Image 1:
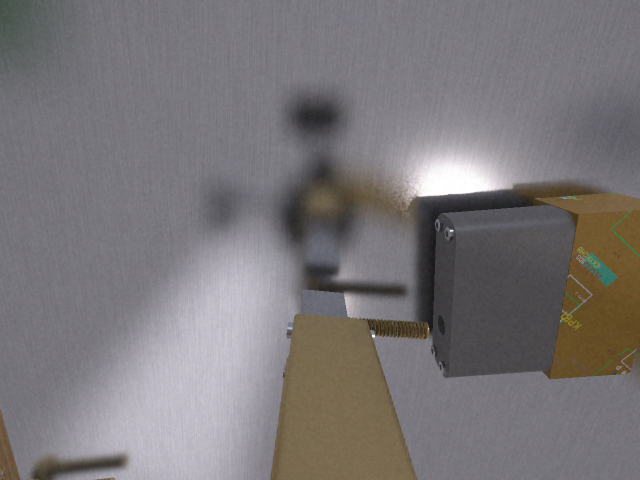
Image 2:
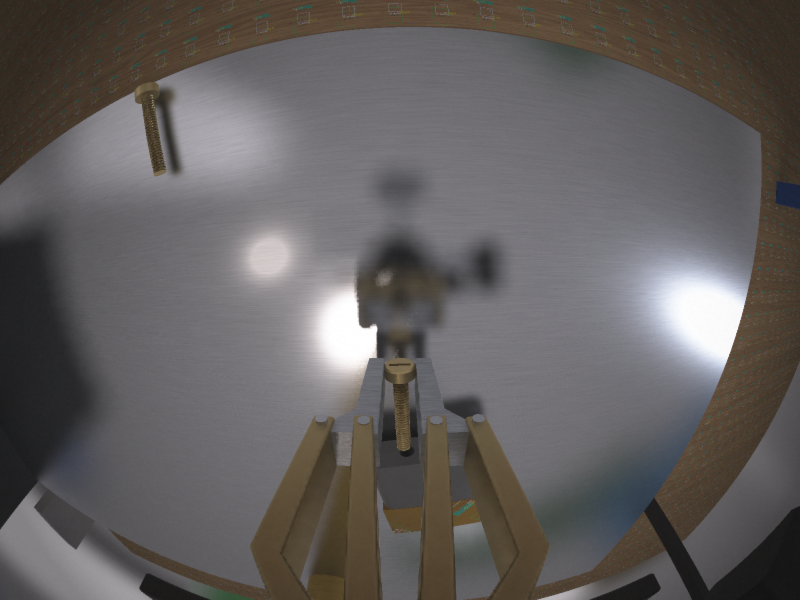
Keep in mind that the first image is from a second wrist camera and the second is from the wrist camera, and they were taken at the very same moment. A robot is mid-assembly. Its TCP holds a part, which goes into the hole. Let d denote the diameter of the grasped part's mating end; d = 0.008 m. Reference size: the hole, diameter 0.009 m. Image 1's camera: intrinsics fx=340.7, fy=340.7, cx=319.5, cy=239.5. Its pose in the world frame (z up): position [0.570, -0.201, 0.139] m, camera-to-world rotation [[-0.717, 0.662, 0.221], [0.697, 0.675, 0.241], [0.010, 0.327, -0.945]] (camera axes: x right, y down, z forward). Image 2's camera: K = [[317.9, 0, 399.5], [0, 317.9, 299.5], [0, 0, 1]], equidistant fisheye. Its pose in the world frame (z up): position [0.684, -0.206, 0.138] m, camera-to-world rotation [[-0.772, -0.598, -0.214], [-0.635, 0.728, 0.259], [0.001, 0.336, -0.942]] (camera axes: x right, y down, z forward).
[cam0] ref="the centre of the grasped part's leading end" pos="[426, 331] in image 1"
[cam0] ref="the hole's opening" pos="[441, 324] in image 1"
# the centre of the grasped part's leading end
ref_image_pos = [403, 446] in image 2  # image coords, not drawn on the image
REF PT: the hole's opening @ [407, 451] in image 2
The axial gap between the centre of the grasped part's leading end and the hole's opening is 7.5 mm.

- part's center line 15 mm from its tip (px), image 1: [393, 328]
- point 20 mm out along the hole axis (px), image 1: [397, 328]
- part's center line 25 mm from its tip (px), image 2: [402, 413]
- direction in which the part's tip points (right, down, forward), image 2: [0.04, 0.95, 0.31]
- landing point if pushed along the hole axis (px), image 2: [406, 455]
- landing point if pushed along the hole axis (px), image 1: [443, 329]
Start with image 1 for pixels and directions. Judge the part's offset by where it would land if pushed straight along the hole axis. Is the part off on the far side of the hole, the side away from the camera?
No
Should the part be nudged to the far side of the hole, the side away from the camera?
Yes
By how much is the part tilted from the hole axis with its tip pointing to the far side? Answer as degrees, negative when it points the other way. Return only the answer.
4
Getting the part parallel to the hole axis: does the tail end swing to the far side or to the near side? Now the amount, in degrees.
4° to the far side
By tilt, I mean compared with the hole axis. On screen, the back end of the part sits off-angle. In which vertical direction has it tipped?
Up
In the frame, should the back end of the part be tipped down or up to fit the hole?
down
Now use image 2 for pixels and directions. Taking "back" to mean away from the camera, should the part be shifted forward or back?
back
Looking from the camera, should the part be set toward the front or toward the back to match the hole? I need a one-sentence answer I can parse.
It should be set toward the back.
